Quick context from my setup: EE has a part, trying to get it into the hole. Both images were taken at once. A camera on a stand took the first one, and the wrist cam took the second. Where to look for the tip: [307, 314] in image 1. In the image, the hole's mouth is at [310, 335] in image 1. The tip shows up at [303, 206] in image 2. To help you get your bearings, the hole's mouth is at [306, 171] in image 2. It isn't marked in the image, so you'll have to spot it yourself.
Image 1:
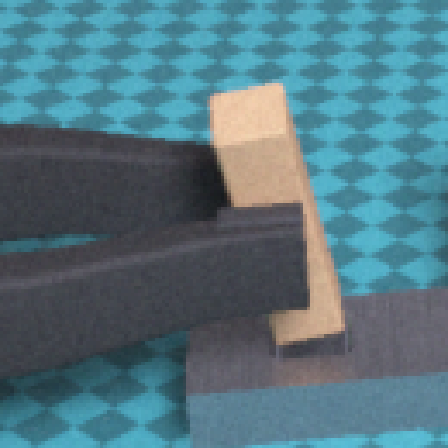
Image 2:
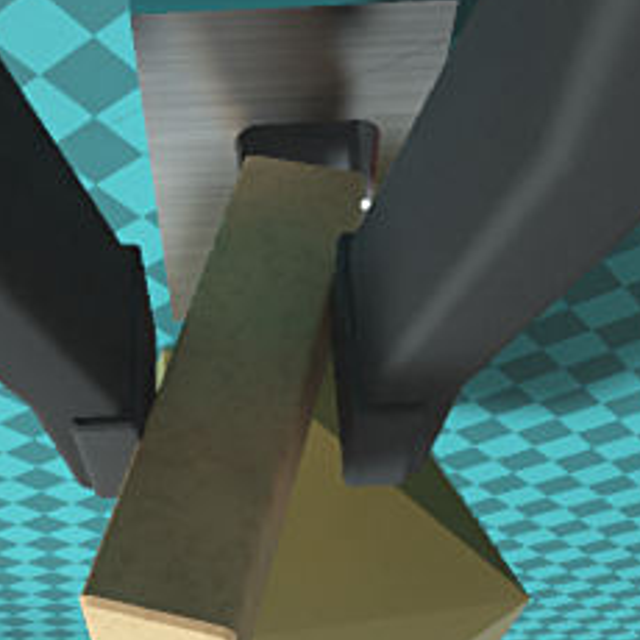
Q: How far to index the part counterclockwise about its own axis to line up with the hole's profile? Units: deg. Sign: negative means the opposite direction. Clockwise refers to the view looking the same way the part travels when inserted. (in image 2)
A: 0
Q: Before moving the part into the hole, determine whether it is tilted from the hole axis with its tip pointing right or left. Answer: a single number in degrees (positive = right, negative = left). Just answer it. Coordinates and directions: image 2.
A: 16
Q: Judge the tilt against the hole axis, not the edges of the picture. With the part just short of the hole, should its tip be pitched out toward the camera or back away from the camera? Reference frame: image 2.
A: Out toward the camera
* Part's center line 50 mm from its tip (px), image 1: [264, 171]
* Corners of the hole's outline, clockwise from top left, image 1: [270, 318], [347, 311], [351, 352], [272, 359]
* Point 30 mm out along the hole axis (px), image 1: [302, 226]
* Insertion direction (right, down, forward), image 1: [-0.02, 0.90, 0.43]
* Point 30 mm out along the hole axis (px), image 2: [320, 353]
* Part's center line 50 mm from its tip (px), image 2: [207, 503]
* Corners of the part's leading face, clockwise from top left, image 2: [251, 155], [360, 173], [352, 254], [251, 236]
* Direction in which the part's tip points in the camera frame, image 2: [0.25, -0.81, 0.53]
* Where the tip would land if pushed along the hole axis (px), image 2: [300, 170]
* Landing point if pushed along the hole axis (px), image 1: [309, 336]
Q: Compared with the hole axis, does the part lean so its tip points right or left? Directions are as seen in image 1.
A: Right
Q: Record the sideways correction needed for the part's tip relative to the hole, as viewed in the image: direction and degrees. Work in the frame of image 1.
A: Left, 8°
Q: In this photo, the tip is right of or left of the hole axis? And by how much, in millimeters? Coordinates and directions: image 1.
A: Left, 0.3 mm
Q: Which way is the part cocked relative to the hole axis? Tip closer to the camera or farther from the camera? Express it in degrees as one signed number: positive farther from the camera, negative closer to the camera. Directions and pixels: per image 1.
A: 17
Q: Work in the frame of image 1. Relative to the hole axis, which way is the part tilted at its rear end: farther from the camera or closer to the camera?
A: Closer
